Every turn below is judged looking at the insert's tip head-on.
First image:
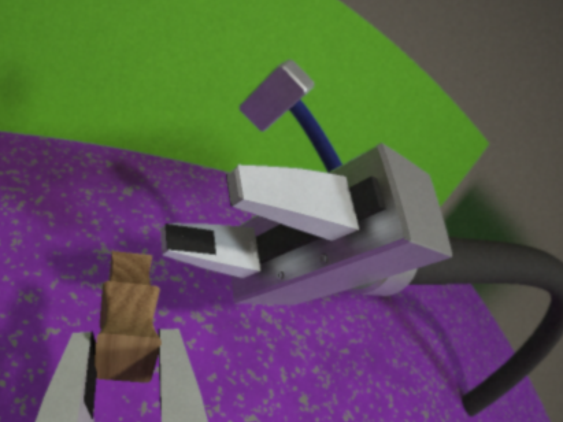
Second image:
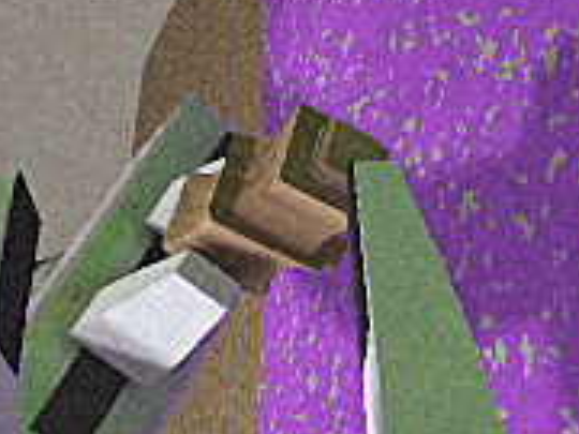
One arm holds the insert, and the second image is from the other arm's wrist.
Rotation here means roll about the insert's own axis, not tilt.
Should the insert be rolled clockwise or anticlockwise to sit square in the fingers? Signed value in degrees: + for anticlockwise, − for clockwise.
-12

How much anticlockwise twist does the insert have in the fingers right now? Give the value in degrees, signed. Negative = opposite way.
+12
